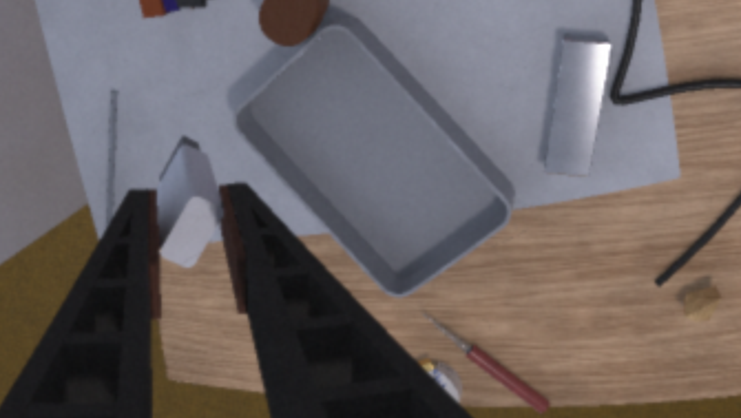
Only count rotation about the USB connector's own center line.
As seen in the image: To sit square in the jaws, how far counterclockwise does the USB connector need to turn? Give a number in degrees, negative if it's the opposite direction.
30.4

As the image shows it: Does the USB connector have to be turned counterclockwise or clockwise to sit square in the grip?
counterclockwise

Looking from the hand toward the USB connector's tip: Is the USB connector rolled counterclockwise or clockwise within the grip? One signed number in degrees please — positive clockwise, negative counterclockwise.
30.4
